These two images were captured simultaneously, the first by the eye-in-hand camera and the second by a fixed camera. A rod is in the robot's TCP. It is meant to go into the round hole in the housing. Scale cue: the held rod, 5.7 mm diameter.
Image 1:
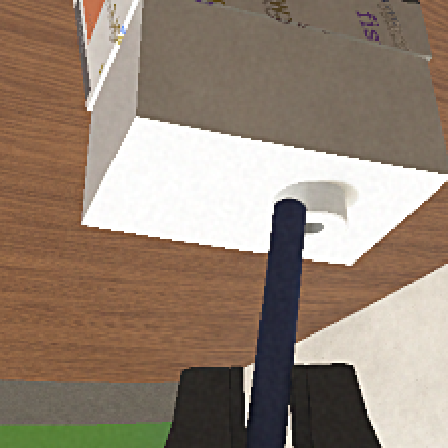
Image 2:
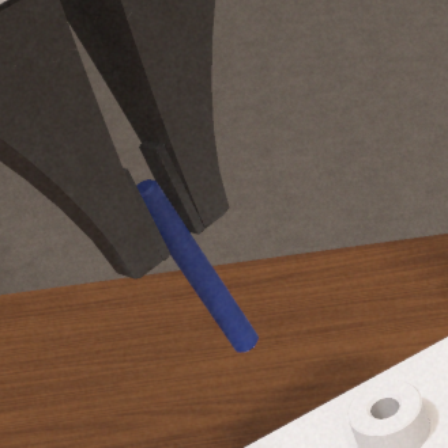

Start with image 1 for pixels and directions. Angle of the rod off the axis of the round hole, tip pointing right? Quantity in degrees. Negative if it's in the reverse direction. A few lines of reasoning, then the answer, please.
Tip at [290, 205]
30 mm back along its center line: [273, 371]
If it were straight, that would be at [301, 378]
The difference has a component of 26.7 px left
At about 6.78 px/mm, that's 26.7 / 6.78 = 3.9 mm
Its back end leans asin(3.9 / 30) = 7° that way, so its tip points right
Final answer: 7
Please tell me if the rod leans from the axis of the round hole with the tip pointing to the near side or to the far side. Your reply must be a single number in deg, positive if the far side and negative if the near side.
6
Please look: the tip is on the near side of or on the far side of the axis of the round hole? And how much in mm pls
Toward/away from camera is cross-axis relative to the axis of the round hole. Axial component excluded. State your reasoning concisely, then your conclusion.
Image 1: tip at [290, 205], round hole at [311, 230]
Image 2: tip at [247, 344], round hole at [384, 405]
Let g be the gap along the axis, d the offset away from image 1's camera, and s the offset to the right in image 1
s ≈ -3.5 mm
In image 1 it looks -4.5 mm out along the axis: 0.89 g + 0.45 d + 0.01 s = -4.5
In image 2 it looks 21.0 mm out along the axis: 0.75 g - 0.49 d + 0.44 s = 21.0
Solving: g = 10.3 mm, d = -30.3 mm
Final answer: 30.3 mm to the near side
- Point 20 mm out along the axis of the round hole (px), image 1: [318, 321]
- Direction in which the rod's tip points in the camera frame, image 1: [0.14, -0.69, 0.71]
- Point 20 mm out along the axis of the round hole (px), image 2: [357, 329]
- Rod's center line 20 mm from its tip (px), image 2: [202, 276]
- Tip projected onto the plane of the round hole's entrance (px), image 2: [262, 380]
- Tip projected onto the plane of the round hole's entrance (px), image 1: [286, 154]
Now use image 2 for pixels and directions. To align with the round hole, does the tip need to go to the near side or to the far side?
Near side
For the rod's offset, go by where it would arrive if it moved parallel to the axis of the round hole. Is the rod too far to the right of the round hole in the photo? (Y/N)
N
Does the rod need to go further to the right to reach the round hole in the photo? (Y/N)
Y
